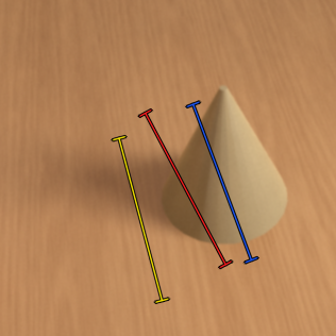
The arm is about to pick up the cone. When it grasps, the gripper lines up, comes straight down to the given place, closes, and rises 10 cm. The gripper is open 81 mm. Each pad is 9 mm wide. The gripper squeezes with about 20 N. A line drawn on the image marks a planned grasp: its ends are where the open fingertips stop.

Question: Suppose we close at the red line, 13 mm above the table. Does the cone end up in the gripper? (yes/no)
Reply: no
